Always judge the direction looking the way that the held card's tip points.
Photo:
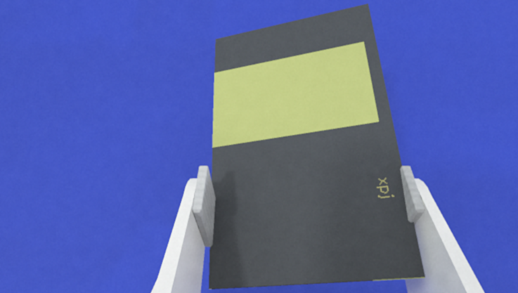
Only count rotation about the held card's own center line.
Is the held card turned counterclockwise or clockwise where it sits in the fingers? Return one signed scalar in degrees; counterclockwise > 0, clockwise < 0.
15
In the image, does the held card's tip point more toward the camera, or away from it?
away
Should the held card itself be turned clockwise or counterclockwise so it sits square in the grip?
clockwise
